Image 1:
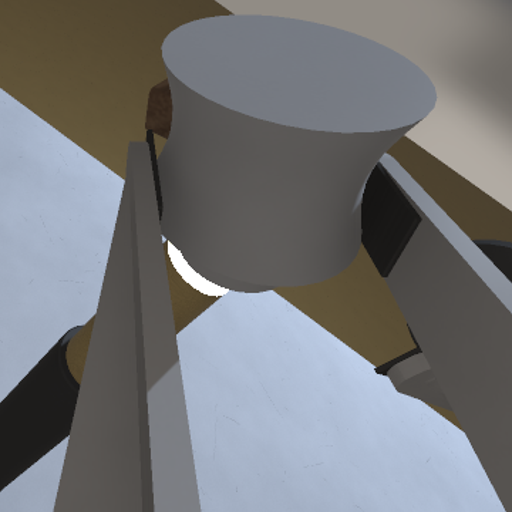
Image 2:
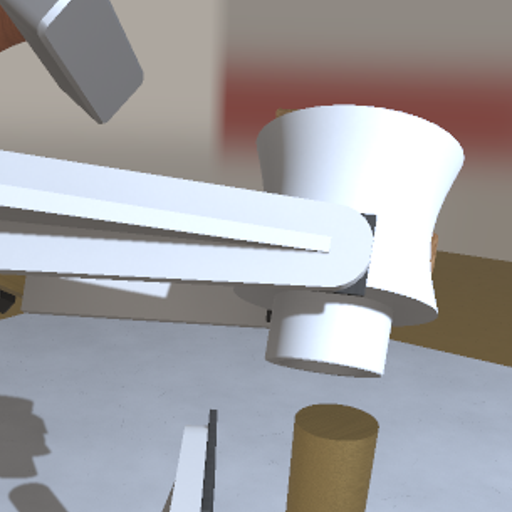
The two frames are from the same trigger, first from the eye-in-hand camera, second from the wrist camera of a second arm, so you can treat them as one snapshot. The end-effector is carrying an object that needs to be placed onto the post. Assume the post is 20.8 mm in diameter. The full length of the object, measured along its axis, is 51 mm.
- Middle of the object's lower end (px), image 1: x=234, y=246
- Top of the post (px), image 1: x=199, y=261
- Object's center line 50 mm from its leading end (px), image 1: x=288, y=65
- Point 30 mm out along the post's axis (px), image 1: x=274, y=191
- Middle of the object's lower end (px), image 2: x=322, y=368
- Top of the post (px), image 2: x=336, y=421
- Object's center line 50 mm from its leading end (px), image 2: x=356, y=160
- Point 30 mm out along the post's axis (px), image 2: x=351, y=302
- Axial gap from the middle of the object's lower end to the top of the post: 13.4 mm
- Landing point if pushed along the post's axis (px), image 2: x=317, y=418
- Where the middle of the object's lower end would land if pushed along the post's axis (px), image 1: x=201, y=276

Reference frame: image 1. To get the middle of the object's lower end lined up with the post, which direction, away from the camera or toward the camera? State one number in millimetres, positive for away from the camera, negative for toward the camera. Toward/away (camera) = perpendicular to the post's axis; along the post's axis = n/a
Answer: 3.7

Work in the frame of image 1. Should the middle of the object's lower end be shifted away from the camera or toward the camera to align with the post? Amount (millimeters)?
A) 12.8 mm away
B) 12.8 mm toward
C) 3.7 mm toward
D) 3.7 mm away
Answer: D

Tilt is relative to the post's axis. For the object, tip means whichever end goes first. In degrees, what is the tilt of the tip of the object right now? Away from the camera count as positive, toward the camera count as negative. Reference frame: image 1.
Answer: +17°

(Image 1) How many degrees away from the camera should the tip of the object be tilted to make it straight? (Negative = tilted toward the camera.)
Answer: -17°

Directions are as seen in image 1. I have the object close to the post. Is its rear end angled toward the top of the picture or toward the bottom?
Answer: Top

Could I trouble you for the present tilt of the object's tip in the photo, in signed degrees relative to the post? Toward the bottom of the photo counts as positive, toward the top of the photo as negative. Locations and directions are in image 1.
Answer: +21°

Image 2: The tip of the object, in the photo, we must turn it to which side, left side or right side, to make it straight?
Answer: right
